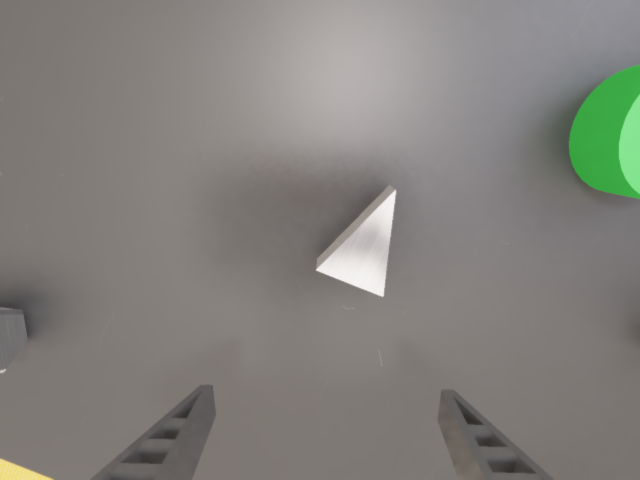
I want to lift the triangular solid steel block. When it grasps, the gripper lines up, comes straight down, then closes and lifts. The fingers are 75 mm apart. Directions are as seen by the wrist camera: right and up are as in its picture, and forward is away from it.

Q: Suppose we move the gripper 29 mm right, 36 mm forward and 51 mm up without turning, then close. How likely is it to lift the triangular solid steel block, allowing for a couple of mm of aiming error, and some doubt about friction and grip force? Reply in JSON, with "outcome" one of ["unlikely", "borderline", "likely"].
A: {"outcome": "likely"}
